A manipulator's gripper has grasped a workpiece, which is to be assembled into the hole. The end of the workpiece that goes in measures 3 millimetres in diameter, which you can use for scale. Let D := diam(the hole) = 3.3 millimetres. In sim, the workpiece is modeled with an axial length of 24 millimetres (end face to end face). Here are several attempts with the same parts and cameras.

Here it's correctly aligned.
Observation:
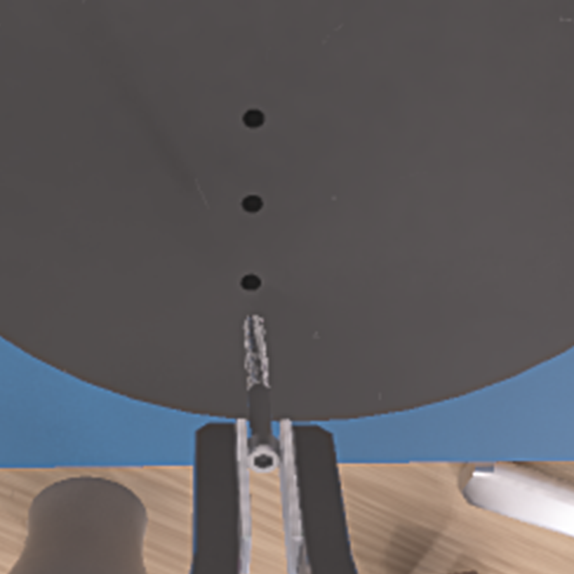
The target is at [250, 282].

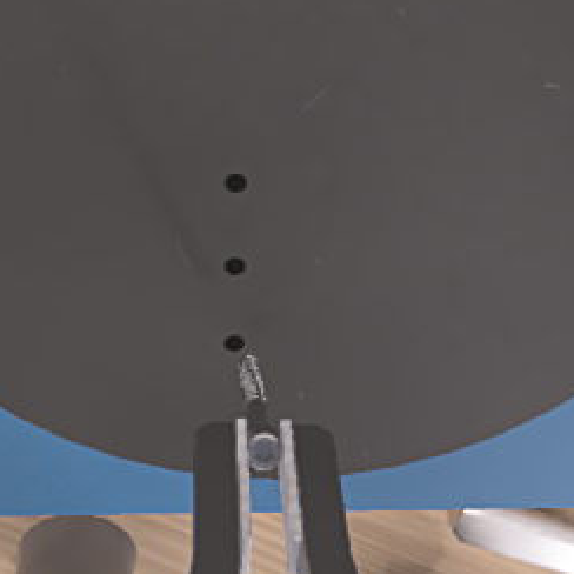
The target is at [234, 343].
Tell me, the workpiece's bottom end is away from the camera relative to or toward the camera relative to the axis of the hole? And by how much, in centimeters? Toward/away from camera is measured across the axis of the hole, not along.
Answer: Toward, 0.12 cm
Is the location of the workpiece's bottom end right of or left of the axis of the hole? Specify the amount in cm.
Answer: Right, 0.20 cm
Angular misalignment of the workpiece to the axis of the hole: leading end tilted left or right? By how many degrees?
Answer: Left, 3°

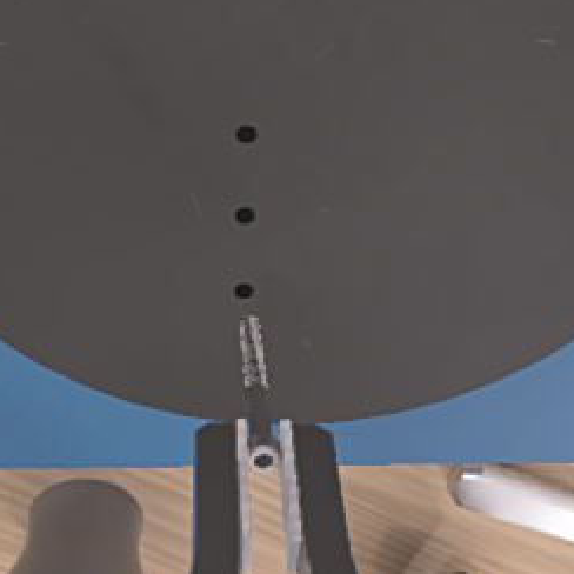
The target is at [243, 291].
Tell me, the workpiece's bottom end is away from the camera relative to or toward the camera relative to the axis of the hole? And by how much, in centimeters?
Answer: Toward, 0.54 cm
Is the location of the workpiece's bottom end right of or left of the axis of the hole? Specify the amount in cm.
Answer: Right, 0.06 cm
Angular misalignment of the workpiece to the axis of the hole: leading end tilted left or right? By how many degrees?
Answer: Left, 2°

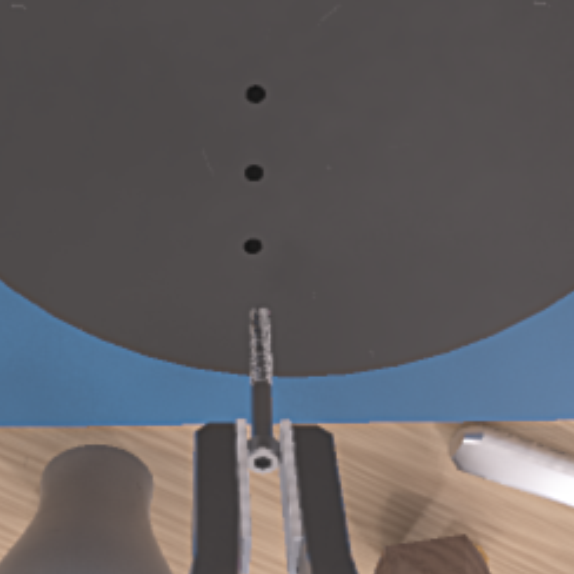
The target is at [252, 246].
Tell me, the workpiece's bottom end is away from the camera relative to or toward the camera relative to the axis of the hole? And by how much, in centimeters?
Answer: Toward, 0.47 cm
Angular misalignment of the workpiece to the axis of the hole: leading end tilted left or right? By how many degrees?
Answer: Right, 3°

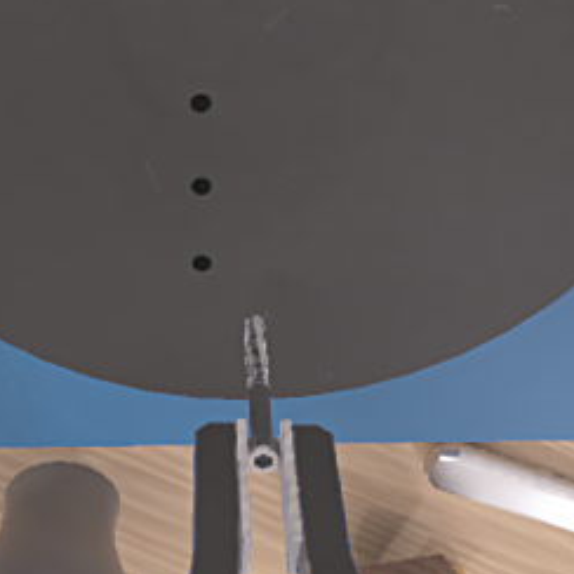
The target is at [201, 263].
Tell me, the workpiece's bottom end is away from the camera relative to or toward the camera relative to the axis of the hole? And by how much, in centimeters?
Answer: Toward, 0.02 cm
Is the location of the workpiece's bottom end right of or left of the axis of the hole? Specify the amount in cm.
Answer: Right, 0.78 cm
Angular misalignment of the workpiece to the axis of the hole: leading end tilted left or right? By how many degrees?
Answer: 0°

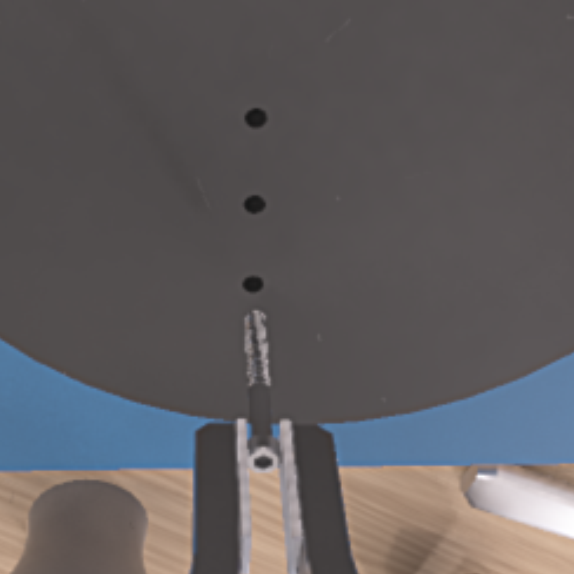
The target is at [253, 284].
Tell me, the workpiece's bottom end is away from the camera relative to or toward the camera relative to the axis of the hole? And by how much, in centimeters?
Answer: Toward, 0.01 cm
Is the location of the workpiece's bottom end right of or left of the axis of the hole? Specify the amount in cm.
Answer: Left, 0.01 cm
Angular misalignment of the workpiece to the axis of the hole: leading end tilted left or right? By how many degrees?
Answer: Right, 1°

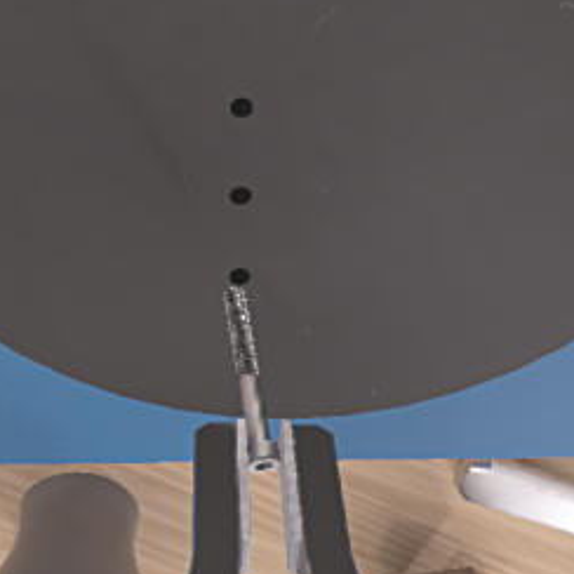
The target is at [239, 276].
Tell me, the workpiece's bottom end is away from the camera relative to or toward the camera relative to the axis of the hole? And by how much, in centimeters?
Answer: Toward, 0.33 cm
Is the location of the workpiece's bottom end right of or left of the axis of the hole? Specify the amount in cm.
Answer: Left, 0.10 cm
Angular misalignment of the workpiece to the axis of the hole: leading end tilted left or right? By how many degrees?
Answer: Left, 7°

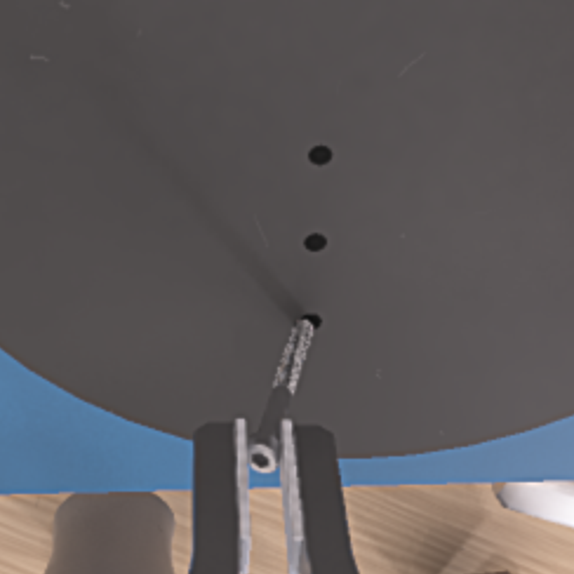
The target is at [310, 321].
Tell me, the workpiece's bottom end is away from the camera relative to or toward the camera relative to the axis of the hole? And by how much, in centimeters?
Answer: Away, 0.02 cm
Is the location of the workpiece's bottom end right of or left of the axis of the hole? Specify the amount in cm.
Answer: Left, 0.12 cm
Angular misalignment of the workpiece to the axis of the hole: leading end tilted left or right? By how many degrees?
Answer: Right, 19°
